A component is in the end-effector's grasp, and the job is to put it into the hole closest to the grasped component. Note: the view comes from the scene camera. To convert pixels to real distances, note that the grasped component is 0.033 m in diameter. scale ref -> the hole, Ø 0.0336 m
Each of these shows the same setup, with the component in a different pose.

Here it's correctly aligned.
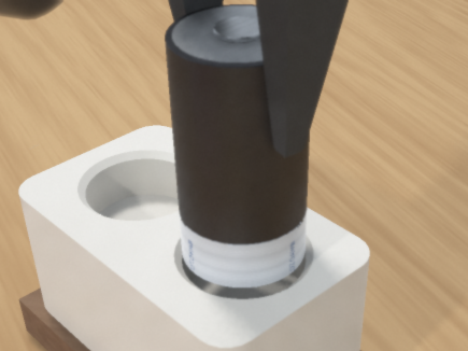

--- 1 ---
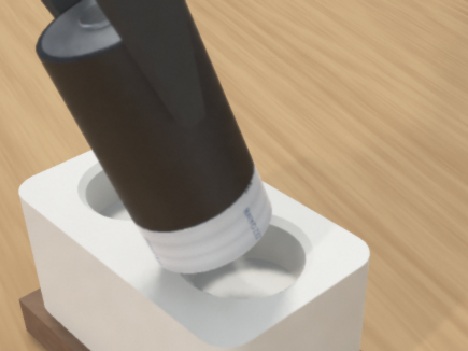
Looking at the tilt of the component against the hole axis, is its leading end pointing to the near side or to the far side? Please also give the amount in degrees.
2.0 degrees to the far side
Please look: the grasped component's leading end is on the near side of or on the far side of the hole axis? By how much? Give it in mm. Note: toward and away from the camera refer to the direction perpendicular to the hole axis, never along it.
4.3 mm to the near side
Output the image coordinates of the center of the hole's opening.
(243, 252)
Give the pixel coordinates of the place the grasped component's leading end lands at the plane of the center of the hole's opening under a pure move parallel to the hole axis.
(213, 263)
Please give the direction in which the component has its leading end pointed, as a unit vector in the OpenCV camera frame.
[0.33, 0.70, 0.63]
